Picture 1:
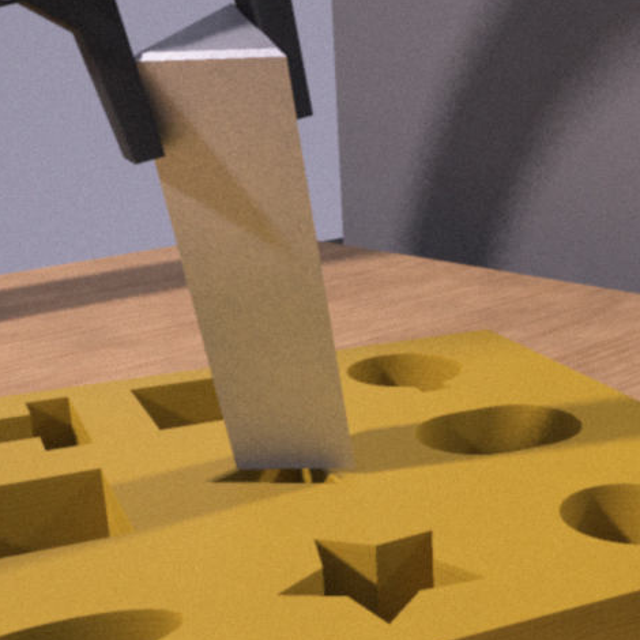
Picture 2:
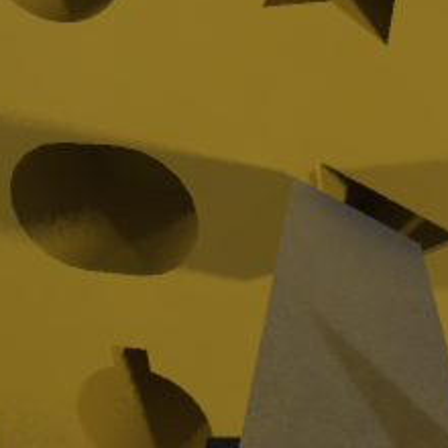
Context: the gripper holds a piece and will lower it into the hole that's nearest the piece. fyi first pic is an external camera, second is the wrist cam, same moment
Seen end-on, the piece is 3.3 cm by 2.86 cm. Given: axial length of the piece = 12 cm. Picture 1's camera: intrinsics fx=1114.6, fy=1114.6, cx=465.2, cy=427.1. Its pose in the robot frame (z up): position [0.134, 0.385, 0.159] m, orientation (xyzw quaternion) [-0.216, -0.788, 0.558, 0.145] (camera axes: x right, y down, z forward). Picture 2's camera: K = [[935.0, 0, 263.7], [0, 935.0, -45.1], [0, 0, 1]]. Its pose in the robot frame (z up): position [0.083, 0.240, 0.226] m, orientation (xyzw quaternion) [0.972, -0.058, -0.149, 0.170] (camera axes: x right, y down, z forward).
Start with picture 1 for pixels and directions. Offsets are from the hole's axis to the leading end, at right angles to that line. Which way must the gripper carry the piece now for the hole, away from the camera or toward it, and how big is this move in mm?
Toward the camera, 3 mm.
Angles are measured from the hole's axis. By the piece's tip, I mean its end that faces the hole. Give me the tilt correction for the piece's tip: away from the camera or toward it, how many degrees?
Toward the camera, 22°
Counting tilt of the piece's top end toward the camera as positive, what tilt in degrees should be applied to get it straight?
-22°
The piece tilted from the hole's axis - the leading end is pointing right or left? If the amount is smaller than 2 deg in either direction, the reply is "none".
right
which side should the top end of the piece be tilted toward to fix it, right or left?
right
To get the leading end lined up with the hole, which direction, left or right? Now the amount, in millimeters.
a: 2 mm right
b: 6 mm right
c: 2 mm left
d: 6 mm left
d
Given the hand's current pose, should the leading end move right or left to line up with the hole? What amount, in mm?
6 mm left
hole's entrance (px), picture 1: (281, 467)
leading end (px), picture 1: (301, 448)
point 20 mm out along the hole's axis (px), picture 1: (276, 400)
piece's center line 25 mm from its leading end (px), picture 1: (287, 379)
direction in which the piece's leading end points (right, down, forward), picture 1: [0.05, 0.74, 0.67]
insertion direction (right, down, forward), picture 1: [0.01, 0.94, 0.34]
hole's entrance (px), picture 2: (368, 231)
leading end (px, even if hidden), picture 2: (337, 244)
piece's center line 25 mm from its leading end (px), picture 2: (337, 283)
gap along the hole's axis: 5 mm
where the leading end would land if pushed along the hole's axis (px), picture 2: (341, 232)
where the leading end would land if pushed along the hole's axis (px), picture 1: (302, 463)
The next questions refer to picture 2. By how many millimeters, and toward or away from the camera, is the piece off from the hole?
3 mm away from the camera.
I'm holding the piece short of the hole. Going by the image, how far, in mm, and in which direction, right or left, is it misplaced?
6 mm, left
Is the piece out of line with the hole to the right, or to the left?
left
